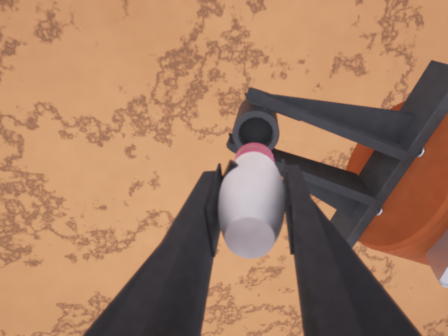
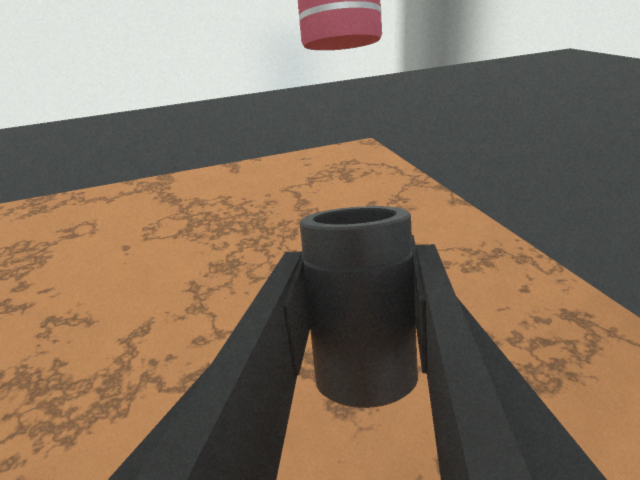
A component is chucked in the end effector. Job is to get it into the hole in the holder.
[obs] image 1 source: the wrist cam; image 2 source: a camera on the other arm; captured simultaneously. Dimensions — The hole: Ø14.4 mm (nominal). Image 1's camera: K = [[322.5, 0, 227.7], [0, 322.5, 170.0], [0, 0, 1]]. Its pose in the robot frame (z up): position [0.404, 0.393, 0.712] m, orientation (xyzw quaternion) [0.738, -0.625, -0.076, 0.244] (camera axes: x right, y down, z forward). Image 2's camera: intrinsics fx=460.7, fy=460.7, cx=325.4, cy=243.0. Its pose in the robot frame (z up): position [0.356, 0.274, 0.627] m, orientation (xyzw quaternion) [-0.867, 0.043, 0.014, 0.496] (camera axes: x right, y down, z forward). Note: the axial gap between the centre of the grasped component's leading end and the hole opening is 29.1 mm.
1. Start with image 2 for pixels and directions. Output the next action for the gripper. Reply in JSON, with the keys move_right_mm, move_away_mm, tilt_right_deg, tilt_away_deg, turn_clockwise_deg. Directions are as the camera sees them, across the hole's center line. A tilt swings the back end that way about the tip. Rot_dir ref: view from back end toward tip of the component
{"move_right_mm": 0.0, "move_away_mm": 0.0, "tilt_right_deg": 0, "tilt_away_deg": 0, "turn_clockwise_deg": 0}
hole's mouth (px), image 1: [255, 134]
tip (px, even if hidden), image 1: [254, 160]
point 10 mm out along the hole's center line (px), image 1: [255, 142]
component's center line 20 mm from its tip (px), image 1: [252, 187]
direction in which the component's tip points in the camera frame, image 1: [0.10, -0.41, 0.91]
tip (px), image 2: [341, 43]
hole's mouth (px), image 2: [354, 215]
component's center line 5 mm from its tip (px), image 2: [339, 10]
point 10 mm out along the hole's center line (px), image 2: [350, 159]
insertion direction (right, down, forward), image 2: [0.09, 0.97, 0.23]
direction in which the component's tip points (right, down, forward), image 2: [0.09, 0.97, 0.23]
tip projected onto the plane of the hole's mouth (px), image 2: [354, 215]
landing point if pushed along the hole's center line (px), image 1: [255, 134]
